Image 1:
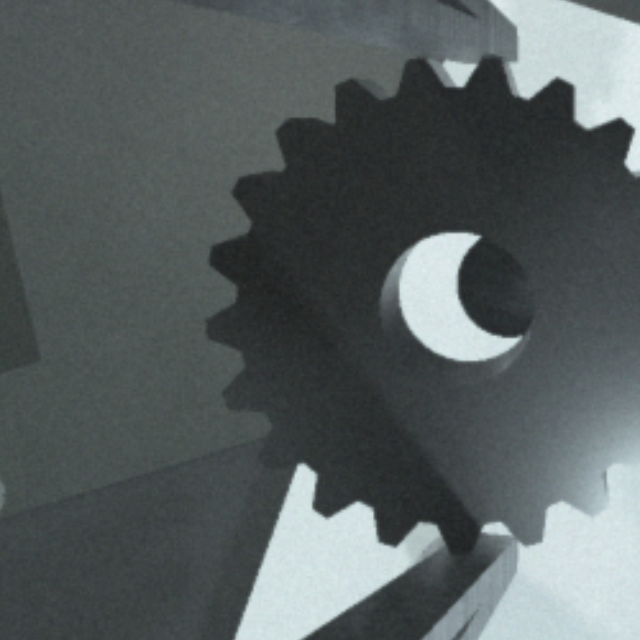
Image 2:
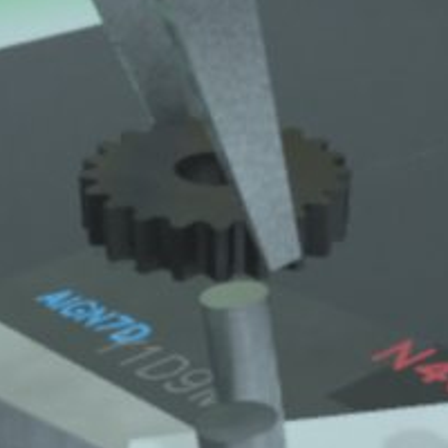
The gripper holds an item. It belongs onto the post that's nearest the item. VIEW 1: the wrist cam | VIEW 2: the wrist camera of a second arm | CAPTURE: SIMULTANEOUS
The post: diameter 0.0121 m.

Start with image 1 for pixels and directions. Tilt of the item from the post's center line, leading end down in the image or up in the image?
up

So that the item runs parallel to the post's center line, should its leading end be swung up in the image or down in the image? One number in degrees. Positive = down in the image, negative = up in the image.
+9

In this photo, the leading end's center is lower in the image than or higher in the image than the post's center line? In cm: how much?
lower, 0.08 cm

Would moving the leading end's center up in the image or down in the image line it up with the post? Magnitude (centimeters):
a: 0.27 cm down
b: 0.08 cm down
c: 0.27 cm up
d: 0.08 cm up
d

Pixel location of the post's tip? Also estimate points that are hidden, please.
(510, 282)

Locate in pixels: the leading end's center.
(469, 291)

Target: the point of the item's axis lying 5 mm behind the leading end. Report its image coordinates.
(463, 300)

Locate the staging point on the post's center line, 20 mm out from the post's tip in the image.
(476, 283)

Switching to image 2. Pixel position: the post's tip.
(234, 294)

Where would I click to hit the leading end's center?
(215, 219)

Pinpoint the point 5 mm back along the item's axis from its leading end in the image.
(215, 192)

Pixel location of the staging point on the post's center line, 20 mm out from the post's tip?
(219, 184)

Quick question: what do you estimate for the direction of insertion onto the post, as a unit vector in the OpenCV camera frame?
[0.12, 0.87, 0.48]

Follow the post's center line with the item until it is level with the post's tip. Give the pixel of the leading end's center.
(226, 298)

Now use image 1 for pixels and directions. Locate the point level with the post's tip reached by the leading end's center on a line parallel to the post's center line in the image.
(494, 289)
